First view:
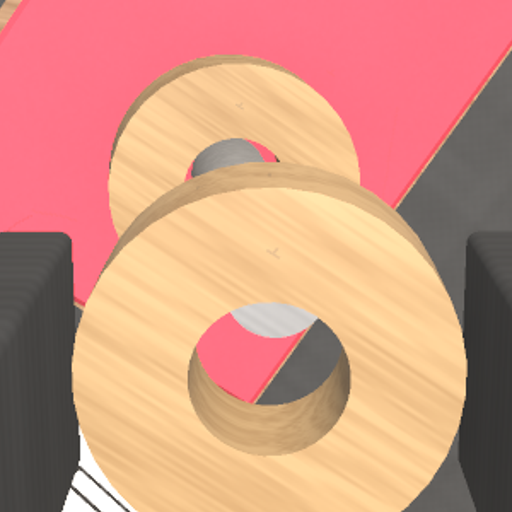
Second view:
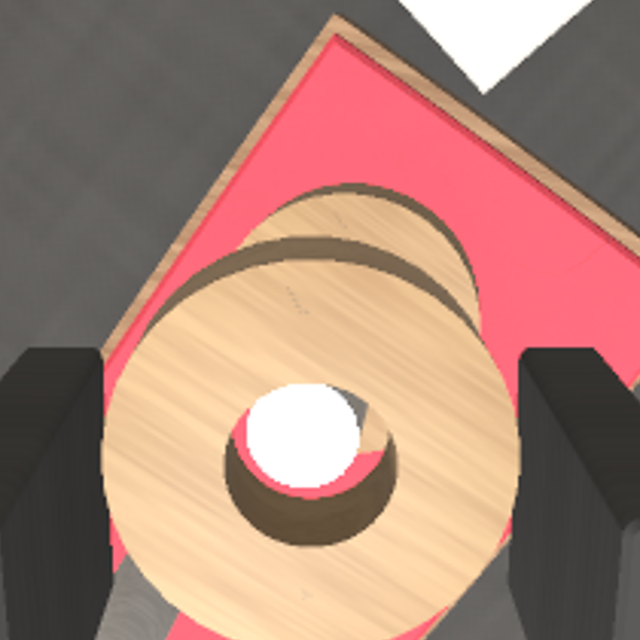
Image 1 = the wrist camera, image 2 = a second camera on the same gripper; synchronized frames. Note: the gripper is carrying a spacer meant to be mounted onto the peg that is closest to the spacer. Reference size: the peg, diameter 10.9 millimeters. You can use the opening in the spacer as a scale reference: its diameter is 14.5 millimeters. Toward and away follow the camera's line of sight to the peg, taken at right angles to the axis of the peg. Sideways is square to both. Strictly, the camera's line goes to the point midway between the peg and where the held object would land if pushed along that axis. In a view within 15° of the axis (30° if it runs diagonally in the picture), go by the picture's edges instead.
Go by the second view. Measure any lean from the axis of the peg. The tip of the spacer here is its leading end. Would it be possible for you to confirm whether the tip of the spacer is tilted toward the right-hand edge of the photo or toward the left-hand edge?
It is tilted toward the left-hand edge.
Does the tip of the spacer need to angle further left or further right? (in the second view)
Further right
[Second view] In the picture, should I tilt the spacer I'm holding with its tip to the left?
No
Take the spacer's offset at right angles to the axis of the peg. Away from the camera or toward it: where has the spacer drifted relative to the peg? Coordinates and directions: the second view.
Toward it
